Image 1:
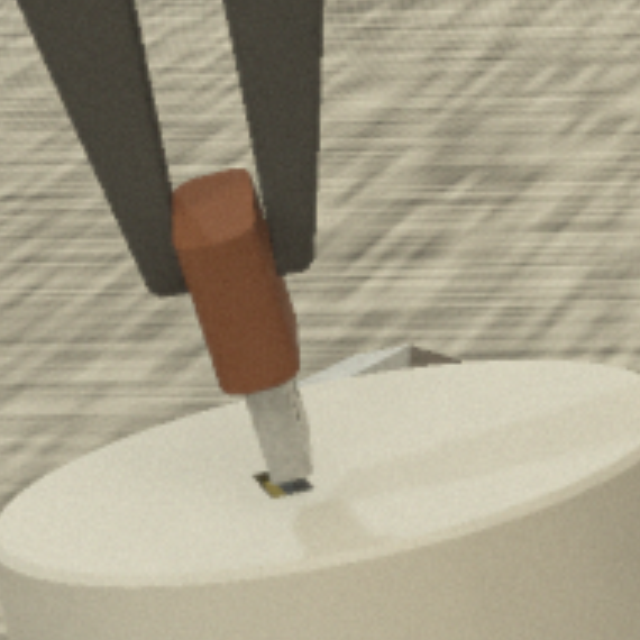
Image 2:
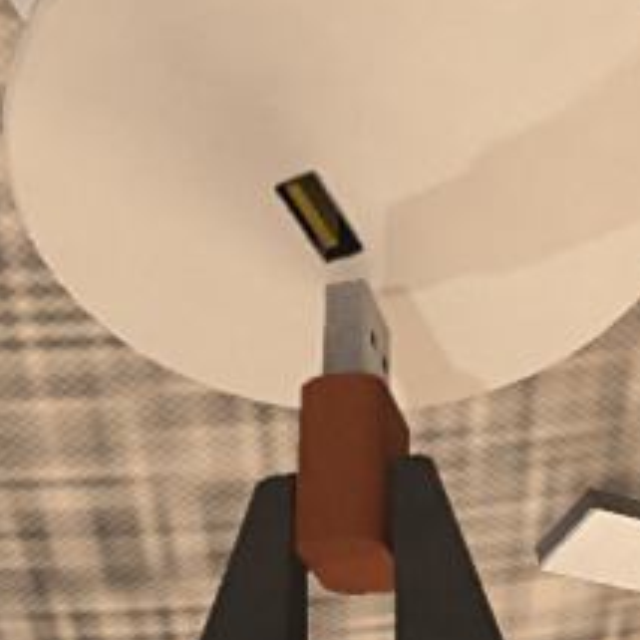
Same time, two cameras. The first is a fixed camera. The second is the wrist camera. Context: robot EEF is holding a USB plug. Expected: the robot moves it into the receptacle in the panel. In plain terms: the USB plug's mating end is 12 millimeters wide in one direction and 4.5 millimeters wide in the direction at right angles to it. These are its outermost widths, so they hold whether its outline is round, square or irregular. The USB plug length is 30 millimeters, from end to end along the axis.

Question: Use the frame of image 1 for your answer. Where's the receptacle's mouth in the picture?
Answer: [282, 482]
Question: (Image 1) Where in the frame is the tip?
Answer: [290, 453]
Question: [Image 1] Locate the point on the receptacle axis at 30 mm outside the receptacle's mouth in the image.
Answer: [229, 212]
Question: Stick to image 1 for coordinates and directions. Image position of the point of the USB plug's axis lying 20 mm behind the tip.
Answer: [239, 291]
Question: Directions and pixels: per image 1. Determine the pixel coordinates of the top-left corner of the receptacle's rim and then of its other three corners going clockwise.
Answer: [250, 475], [293, 465], [315, 489], [272, 500]
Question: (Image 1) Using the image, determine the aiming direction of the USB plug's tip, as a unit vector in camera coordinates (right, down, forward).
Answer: [0.26, 0.89, 0.37]
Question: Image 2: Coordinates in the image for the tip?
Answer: [359, 308]
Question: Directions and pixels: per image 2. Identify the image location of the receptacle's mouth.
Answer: [319, 218]
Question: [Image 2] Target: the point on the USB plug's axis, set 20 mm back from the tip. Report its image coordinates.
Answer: [355, 476]
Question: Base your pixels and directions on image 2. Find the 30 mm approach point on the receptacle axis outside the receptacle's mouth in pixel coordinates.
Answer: [314, 426]
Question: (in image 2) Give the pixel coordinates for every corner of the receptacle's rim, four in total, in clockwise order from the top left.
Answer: [272, 186], [313, 170], [365, 249], [325, 263]
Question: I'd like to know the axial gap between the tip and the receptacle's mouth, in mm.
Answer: 5
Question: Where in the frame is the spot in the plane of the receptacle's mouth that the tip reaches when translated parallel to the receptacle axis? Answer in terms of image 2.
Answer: [358, 276]
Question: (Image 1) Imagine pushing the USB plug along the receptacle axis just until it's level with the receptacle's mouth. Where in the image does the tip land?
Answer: [300, 501]
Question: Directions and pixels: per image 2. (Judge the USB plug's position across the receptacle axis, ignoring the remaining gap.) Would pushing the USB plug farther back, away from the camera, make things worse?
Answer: Yes
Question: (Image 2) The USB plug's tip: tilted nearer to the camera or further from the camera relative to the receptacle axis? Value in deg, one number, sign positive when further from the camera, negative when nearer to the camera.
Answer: -15.5
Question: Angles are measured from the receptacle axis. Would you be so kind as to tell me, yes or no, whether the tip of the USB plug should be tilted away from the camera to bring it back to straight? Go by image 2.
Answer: Yes
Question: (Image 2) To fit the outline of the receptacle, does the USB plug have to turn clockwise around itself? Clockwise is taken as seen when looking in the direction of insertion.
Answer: No
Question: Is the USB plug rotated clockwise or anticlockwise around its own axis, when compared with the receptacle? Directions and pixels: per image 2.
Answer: Clockwise
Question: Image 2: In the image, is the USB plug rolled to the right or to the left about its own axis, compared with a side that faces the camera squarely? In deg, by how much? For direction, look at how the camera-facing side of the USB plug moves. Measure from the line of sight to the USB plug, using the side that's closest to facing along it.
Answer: 14.1° left
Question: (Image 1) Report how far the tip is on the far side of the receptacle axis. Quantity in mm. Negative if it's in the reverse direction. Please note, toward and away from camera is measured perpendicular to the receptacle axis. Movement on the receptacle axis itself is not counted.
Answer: -9
